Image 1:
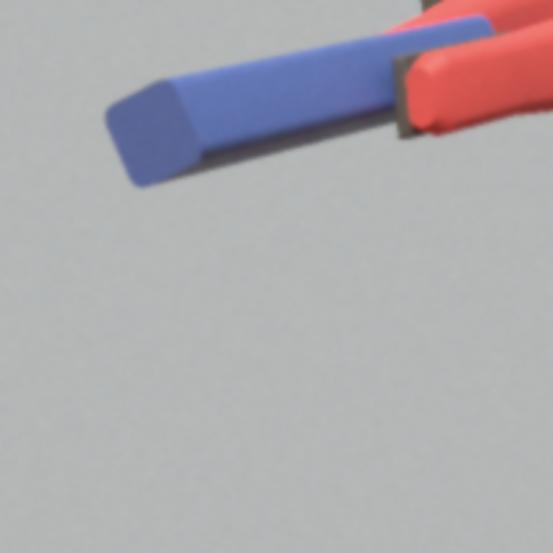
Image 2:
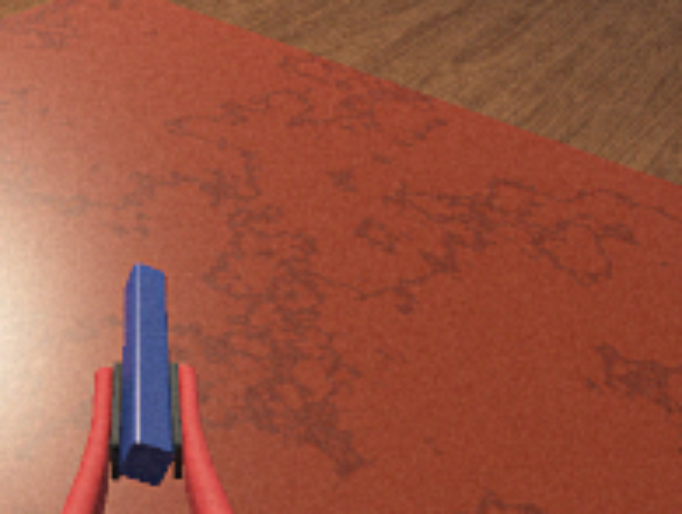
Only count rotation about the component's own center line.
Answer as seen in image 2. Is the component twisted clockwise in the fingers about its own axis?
yes
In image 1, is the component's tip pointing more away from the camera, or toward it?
toward
